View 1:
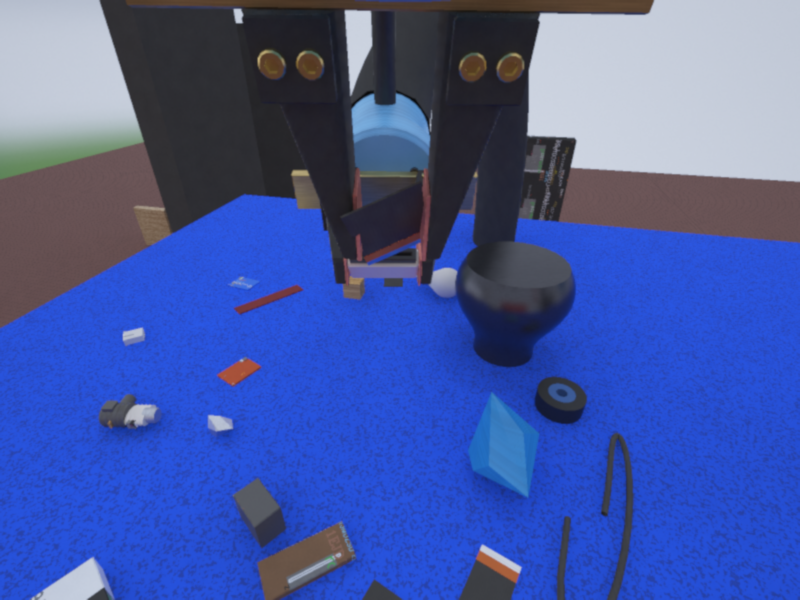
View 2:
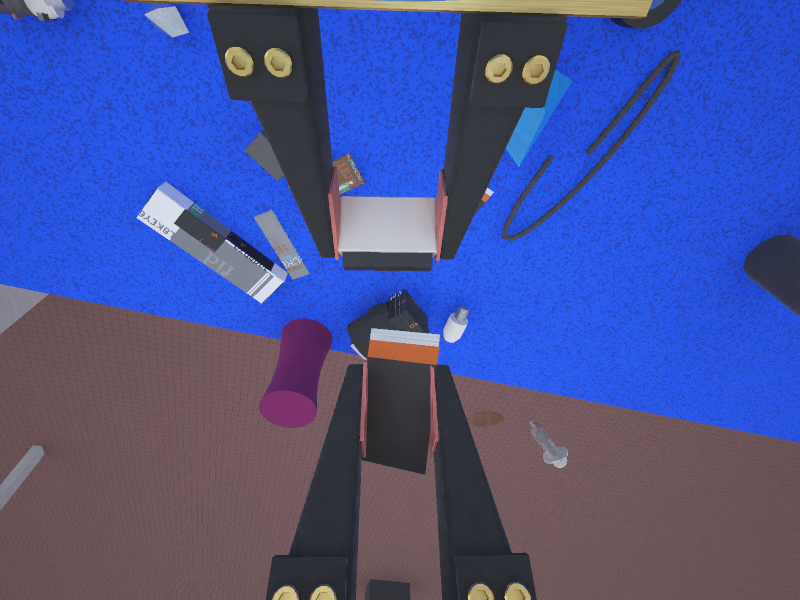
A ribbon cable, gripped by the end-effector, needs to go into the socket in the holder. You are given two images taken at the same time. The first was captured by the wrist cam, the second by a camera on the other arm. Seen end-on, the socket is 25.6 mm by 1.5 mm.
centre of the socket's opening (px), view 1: (382, 253)
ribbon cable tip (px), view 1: (397, 251)
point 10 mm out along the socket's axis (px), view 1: (382, 245)
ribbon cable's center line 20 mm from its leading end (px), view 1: (391, 231)
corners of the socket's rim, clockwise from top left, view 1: (353, 252), (411, 252), (411, 255), (353, 255)
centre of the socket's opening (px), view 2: (387, 269)
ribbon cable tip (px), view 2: (405, 331)
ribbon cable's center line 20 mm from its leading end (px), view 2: (397, 390)
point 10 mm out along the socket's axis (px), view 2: (387, 298)
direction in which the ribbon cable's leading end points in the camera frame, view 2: [0.13, -0.98, 0.16]
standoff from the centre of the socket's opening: 20.2 mm
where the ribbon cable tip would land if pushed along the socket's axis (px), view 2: (405, 273)
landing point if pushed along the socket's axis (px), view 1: (396, 267)
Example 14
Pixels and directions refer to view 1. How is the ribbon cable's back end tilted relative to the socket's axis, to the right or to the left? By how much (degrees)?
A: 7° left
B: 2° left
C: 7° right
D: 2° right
A
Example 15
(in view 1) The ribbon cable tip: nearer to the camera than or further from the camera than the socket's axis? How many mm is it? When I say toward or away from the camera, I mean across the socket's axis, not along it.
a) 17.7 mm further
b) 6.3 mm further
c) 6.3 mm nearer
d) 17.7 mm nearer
c
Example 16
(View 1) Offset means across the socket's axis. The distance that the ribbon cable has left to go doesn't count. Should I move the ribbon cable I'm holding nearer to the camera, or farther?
I should move it farther.
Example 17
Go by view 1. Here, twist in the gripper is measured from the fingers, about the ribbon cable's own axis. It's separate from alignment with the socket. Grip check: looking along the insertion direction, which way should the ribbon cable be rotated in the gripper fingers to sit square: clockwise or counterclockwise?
Clockwise
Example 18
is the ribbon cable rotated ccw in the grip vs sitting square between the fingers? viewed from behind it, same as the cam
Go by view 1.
yes
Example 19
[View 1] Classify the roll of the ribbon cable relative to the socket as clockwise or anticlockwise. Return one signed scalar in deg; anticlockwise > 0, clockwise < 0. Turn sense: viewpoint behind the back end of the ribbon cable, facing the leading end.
23
